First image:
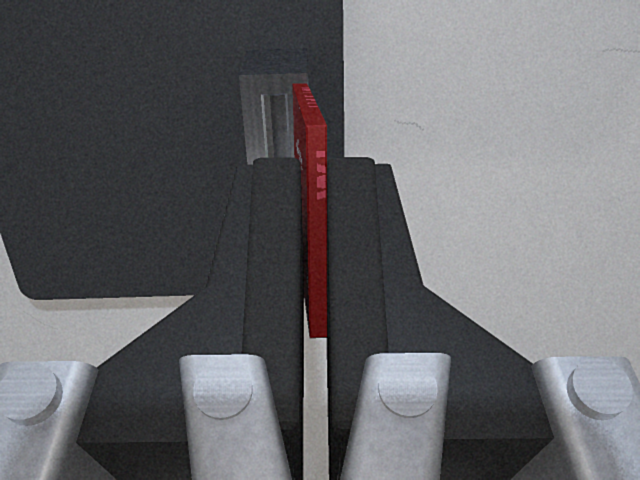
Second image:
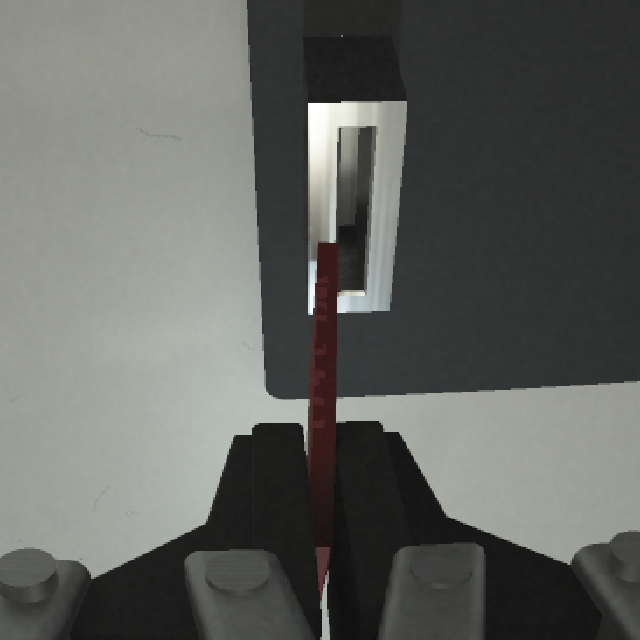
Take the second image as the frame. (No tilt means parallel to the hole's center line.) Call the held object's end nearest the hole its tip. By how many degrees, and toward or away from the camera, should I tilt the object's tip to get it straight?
10 degrees, away from the camera.
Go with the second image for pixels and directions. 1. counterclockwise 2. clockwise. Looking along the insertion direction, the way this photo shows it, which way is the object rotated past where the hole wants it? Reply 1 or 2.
2
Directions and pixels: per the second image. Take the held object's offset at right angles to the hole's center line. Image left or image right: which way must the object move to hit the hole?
Image right
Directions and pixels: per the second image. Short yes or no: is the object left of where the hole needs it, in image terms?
Yes
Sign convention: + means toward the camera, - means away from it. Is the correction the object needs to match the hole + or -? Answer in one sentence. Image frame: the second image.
The correction is +.
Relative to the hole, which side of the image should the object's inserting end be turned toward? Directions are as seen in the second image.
Left
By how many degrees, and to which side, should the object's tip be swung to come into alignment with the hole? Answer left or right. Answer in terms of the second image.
5 degrees, left
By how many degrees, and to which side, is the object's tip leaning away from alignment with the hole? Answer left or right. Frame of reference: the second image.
5 degrees, right
